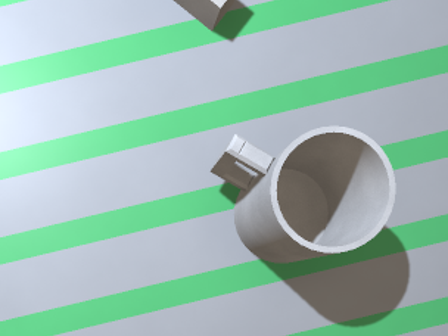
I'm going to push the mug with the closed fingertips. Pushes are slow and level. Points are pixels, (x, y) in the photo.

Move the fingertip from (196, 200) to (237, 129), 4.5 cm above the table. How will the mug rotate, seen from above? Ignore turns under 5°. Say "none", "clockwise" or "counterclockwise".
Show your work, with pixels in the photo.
In the photo, it goes mostly up.
The center of mass is at (292, 200). Projected to the push's height, it's at (300, 197).
The push's line passes left of the center of mass.
Pushing up, left of the center of mass, turns it clockwise.
Answer: clockwise
